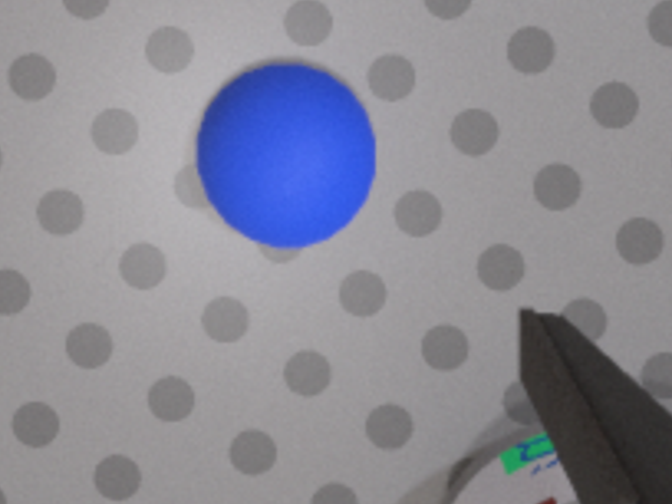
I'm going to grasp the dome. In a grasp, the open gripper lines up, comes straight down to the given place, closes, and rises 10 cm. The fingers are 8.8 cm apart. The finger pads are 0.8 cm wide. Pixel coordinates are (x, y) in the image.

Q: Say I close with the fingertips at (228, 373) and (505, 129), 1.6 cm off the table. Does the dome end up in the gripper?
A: No.
